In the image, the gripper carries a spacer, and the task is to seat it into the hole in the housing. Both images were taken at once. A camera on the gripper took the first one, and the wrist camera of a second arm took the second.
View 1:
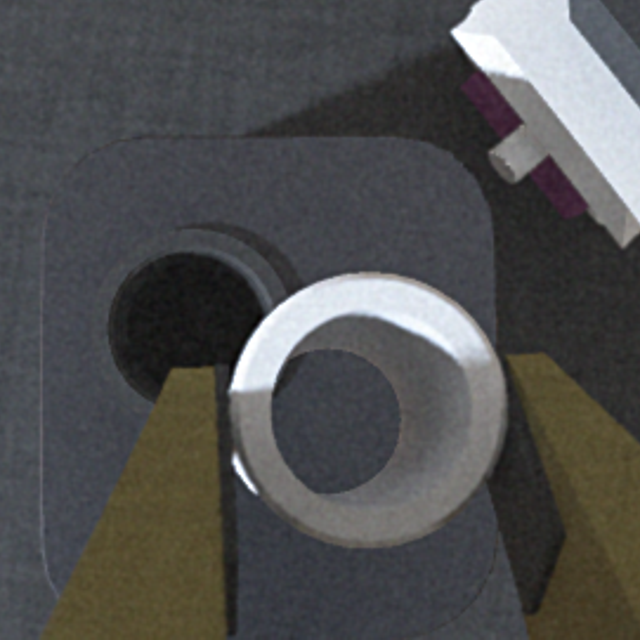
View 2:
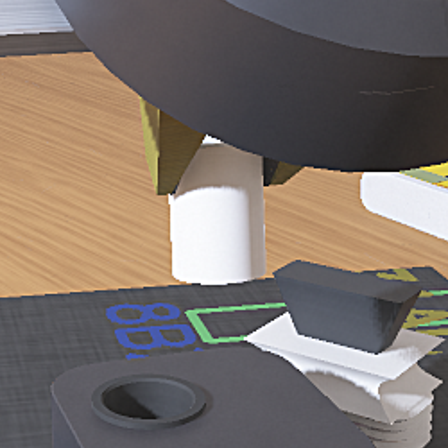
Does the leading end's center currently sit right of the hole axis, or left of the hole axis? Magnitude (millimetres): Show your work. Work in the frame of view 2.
Leading end at (219, 272), hole at (148, 397)
Gap along the axis ≈ 28.5 mm
Pushed straight in, it lands at (218, 407)
Its miss has a component of 69.9 px right
Scale that way ≈ 4.97 px/mm
Offset = 69.9 / 4.97 = 14.1 mm
Answer: 14.1 mm right

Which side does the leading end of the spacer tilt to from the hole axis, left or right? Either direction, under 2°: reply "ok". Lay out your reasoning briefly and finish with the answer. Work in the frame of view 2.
Leading end at (219, 272)
20 mm back along its center line: (215, 170)
If it were straight, that would be at (220, 173)
The difference has a component of 5.2 px left
At about 5.28 px/mm, that's 5.2 / 5.28 = 1.0 mm
Its rear end leans asin(1.0 / 20) = 3° that way, so its leading end points right
Answer: right

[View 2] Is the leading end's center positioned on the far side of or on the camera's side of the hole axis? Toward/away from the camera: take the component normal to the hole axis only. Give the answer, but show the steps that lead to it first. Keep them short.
Leading end at (219, 272), hole at (148, 397)
Gap along the axis ≈ 28.5 mm
Pushed straight in, it lands at (218, 407)
Its miss has a component of 8.3 px towards the camera
Scale that way ≈ 2.18 px/mm
Offset = 8.3 / 2.18 = 3.8 mm
Answer: camera's side

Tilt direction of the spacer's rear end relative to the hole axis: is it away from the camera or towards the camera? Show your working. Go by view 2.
If it were straight, the spacer would be seen about 70° from end-on
It's seen about 76° from end-on
Its rear end leans 76 - 70 = 6° away from the camera, so its leading end points towards the camera
Answer: away
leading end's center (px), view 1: (327, 421)
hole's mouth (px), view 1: (192, 329)
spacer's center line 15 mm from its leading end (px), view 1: (349, 415)
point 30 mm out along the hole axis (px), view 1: (189, 331)
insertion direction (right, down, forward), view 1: [-0.01, 0.23, 0.97]
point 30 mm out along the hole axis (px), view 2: (147, 258)
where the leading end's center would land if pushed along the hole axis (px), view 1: (298, 398)
